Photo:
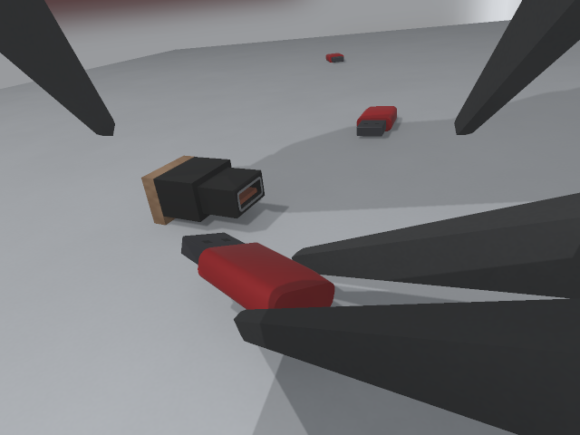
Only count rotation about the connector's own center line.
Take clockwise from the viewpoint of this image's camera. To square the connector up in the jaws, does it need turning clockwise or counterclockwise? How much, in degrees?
21 degrees counterclockwise
